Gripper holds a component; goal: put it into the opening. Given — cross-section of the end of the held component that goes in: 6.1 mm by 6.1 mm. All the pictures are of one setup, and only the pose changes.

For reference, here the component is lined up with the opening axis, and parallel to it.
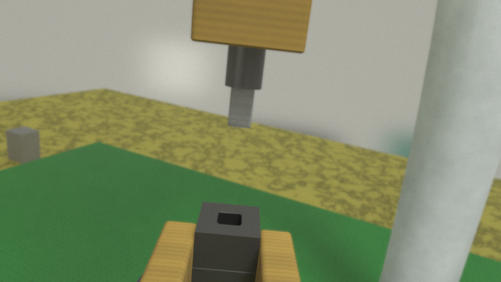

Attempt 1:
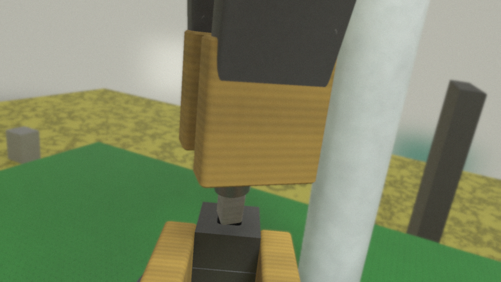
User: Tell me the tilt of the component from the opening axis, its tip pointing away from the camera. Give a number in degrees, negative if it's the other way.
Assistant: 15

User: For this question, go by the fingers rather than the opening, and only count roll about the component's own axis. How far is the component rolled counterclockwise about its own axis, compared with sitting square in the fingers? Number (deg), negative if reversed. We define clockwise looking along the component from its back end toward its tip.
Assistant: 0

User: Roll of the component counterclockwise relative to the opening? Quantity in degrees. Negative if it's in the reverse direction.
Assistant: 19

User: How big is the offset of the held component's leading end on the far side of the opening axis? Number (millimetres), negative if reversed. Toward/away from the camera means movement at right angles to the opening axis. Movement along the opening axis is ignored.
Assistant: -5
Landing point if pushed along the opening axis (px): (228, 226)
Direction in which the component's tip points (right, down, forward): [-0.12, 0.83, 0.54]

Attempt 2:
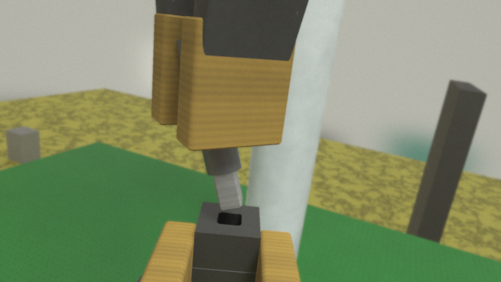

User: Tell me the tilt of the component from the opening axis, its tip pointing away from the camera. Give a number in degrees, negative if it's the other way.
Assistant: -3

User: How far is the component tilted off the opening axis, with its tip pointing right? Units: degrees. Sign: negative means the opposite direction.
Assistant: 17

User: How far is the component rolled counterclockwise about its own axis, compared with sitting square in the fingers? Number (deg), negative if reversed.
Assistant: -30

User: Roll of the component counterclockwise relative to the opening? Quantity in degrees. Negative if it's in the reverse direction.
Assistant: -1

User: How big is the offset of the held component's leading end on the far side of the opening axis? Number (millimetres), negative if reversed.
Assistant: -4
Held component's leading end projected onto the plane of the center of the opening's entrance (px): (229, 224)
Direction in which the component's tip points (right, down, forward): [0.19, 0.95, 0.25]

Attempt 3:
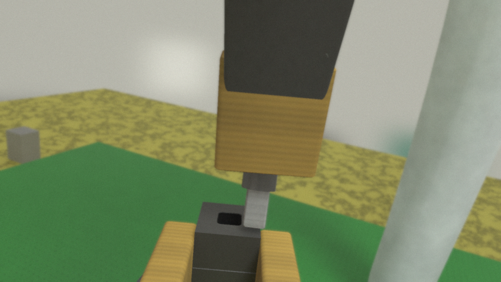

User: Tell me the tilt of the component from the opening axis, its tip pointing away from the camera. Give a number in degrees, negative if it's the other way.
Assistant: -16

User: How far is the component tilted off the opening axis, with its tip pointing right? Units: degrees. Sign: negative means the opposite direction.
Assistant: -1

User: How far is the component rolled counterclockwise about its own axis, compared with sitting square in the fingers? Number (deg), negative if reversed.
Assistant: -1

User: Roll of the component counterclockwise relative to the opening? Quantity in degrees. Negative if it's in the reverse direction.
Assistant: 0

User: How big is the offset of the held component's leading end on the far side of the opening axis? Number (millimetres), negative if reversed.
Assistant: -5
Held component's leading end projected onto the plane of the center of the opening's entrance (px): (252, 230)
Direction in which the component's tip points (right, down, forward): [-0.13, 0.99, 0.03]

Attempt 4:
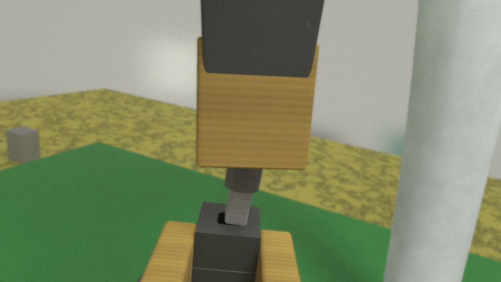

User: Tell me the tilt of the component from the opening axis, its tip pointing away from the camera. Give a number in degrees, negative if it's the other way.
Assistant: 2

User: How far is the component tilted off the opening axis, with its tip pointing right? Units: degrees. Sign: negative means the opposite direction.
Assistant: -4

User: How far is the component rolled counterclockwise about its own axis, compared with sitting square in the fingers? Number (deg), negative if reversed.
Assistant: 0

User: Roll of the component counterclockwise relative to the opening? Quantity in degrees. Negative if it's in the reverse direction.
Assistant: 3

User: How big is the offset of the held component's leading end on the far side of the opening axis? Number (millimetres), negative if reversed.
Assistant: -4
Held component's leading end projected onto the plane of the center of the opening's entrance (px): (234, 226)
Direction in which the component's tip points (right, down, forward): [-0.18, 0.93, 0.33]

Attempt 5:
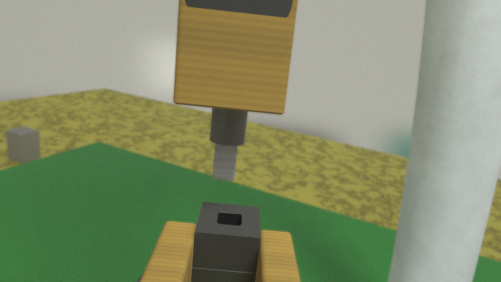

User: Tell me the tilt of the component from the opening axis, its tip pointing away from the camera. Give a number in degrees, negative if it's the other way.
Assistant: 0

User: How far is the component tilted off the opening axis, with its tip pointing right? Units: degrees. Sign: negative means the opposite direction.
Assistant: 0

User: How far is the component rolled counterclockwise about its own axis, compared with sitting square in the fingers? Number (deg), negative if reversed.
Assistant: 0

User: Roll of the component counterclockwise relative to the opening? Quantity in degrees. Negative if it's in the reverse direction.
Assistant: 0

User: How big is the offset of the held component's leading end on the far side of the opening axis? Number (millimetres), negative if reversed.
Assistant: 0
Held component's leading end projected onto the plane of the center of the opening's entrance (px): (219, 217)
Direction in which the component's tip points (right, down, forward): [-0.11, 0.95, 0.30]
